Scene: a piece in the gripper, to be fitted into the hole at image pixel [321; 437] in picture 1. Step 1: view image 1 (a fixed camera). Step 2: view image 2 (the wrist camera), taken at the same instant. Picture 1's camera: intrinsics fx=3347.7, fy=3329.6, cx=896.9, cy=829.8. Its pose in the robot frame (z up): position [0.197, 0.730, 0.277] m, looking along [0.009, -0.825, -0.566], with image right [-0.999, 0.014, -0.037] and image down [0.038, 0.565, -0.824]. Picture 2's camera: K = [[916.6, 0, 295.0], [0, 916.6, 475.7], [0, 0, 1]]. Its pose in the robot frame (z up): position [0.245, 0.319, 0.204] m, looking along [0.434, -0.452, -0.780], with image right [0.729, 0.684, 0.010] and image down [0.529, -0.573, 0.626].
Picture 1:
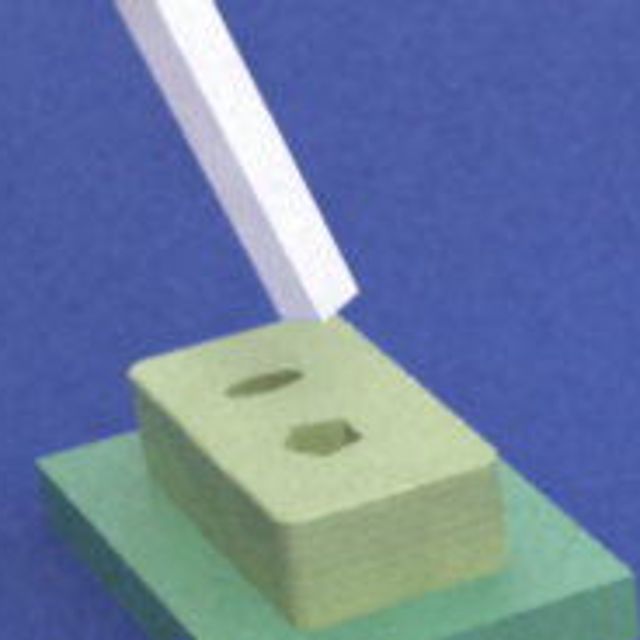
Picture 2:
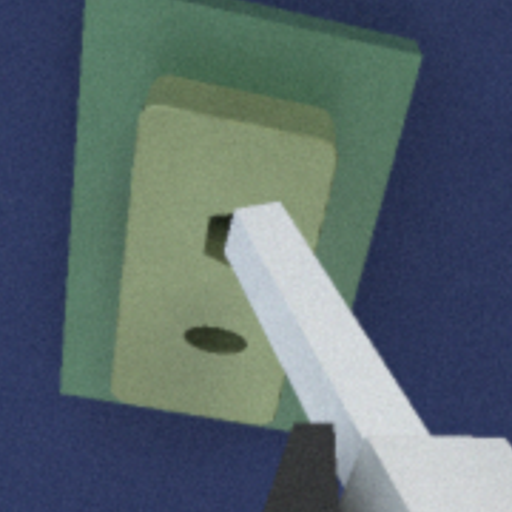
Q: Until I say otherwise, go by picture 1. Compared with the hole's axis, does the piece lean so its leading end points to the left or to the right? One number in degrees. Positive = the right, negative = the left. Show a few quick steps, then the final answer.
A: Leading end at [322, 303]
30 mm back along its center line: [236, 138]
If it were straight, that would be at [294, 115]
The difference has a component of 60.7 px to the left
At about 7.02 px/mm, that's 60.7 / 7.02 = 8.6 mm
Its rear end leans asin(8.6 / 30) = 17° that way, so its leading end points to the right
So: 17

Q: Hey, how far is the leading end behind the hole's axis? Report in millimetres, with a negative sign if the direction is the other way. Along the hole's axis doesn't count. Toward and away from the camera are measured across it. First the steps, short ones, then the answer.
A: Picture 1: leading end at [322, 303], hole at [321, 437]
Picture 2: leading end at [257, 232], hole at [233, 240]
Let g be the gap along the axis, d the offset away from picture 1's camera, and s the offset to the right in picture 1
s ≈ 3.1 mm
In picture 1 it looks 19.8 mm out along the axis: 0.89 g + 0.45 d = 19.8
In picture 2 it looks -1.8 mm out along the axis: 0.42 g + 0.83 d - 0.38 s = -1.8
Solving: g = 30.4 mm, d = -16.1 mm
So: -16.1

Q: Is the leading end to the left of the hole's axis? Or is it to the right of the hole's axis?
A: Right

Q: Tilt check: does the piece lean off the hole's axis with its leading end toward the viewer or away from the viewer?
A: Away
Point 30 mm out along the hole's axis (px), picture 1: [295, 264]
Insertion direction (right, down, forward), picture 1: [0.04, 0.82, 0.57]
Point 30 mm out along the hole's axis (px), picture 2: [226, 313]
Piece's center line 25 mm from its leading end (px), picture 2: [304, 313]
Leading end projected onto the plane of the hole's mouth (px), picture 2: [261, 165]
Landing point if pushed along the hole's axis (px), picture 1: [348, 481]
